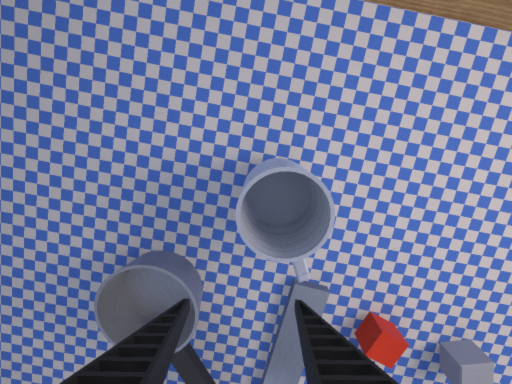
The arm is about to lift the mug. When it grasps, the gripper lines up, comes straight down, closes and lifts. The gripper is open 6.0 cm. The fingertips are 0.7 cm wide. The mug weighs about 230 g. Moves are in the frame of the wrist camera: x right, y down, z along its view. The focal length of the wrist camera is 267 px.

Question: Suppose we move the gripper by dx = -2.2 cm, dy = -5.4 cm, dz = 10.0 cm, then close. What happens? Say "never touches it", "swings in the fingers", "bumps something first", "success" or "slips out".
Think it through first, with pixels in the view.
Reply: Open fingertips: [193, 202] and [256, 203]
Their height above the table: 5.2 cm
Way in: clear.
The fingers overlap it by 4.1 cm from their tips.
Width at the pads: 0.3 cm
Once gripped, the pads press on it head-on.
Weight: about 230 g
Center of mass: [281, 206], 4.0 cm horizontally from the middle of where it's gripped
The pads can hold that.
Answer: success

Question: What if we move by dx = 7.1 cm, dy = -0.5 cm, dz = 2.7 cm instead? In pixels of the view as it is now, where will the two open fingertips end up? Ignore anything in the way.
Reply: [305, 279] and [395, 280]

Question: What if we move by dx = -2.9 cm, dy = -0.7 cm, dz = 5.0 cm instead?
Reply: [168, 266] and [246, 267]

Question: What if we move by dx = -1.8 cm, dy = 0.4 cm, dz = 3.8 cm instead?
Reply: [177, 286] and [261, 287]

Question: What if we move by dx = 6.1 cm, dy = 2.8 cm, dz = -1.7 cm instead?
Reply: [301, 372] and [420, 374]

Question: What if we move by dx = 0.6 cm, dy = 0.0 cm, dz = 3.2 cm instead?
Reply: [209, 284] and [296, 285]

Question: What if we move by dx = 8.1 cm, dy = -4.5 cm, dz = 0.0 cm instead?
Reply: [330, 224] and [436, 225]

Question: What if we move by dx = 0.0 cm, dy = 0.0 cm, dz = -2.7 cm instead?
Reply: [176, 327] and [302, 328]

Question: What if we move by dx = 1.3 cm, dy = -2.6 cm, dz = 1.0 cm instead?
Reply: [215, 254] and [313, 255]
